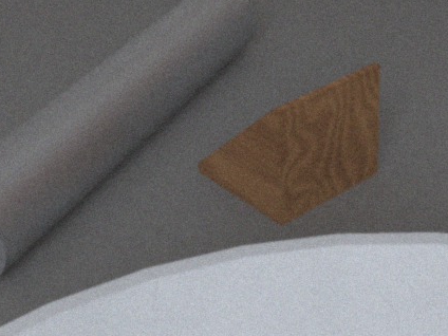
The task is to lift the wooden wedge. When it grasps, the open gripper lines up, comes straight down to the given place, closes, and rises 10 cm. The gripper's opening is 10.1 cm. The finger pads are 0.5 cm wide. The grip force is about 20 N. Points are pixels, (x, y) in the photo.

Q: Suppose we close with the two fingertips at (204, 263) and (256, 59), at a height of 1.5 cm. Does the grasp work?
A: No
